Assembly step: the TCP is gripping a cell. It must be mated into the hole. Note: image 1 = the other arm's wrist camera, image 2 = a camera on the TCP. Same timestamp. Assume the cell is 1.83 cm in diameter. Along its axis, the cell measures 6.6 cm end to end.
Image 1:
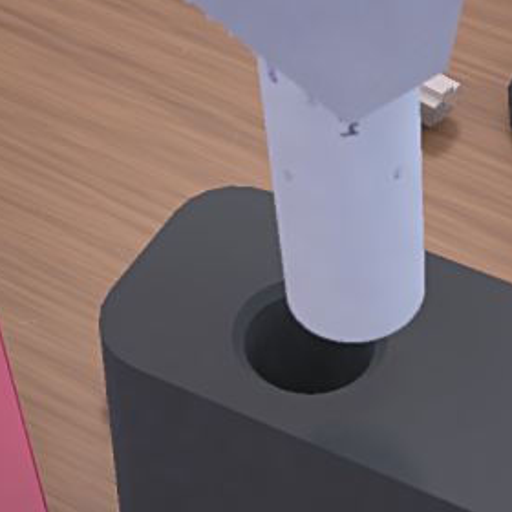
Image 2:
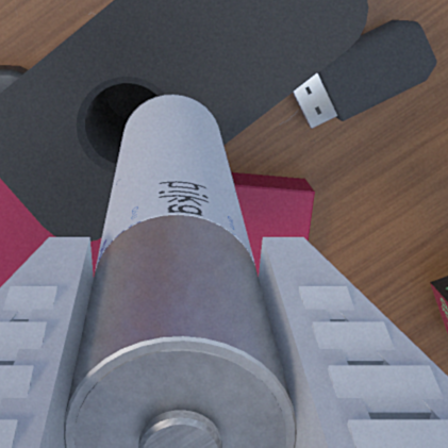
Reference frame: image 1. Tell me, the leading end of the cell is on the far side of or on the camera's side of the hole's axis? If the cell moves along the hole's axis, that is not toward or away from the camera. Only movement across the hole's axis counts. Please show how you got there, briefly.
Image 1: tip at (355, 289), hole at (309, 335)
Image 2: tip at (171, 140), hole at (126, 126)
Let g be the gap along the axis, d the offset away from image 1's camera, and s the offset to the right in image 1
s ≈ 6.0 mm
In image 1 it looks 6.2 mm out along the axis: 0.65 g + 0.76 d - 0.02 s = 6.2
In image 2 it looks 8.9 mm across the axis (right is positive): -0.98 d + 0.18 s = 8.9
Solving: g = 19.1 mm, d = -8.0 mm
Answer: camera's side

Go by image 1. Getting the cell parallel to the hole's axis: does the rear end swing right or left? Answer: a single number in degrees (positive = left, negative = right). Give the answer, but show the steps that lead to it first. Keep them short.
Tip at (355, 289)
30 mm back along its center line: (343, 127)
If it were straight, that would be at (365, 120)
The difference has a component of 22.1 px left
At about 8.41 px/mm, that's 22.1 / 8.41 = 2.6 mm
Its rear end leans asin(2.6 / 30) = 5° that way, so its tip points right
Answer: -5

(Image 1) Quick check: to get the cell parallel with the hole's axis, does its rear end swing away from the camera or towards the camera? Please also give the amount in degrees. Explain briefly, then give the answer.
If it were straight, the cell would be seen about 42° from end-on
It's seen about 40° from end-on
Its rear end leans 42 - 40 = 2° towards the camera, so its tip points away from the camera
Answer: 2 deg away
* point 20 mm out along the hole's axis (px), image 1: (312, 238)
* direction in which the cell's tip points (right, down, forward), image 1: [0.04, 0.68, 0.73]
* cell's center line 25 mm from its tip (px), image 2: (173, 202)
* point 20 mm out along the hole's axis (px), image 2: (119, 152)
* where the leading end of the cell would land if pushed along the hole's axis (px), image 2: (170, 118)
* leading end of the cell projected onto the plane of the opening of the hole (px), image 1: (350, 379)

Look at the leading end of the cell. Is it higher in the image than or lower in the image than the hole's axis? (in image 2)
higher

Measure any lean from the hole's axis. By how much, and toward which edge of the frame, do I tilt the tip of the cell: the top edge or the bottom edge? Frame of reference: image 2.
6° toward the bottom edge

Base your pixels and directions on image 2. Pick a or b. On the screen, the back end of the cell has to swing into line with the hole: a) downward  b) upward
b
